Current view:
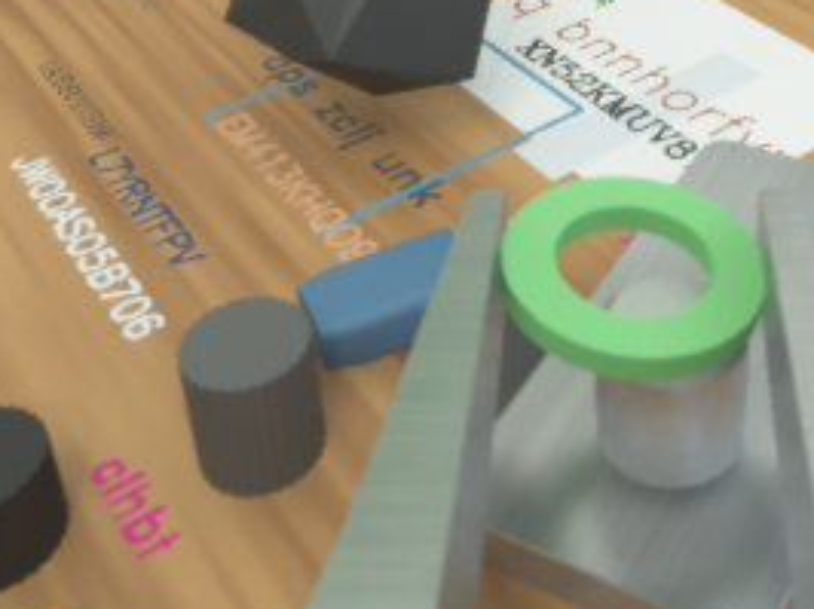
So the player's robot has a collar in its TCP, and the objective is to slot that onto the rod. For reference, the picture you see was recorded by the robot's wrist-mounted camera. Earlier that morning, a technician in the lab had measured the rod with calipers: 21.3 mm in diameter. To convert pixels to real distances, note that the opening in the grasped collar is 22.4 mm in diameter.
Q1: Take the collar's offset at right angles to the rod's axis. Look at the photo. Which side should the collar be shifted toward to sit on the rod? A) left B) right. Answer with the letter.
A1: B
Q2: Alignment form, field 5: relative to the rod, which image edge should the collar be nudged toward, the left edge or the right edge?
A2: Right edge
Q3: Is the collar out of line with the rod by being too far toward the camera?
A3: No
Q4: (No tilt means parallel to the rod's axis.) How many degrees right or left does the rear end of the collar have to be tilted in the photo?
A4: 7° left.
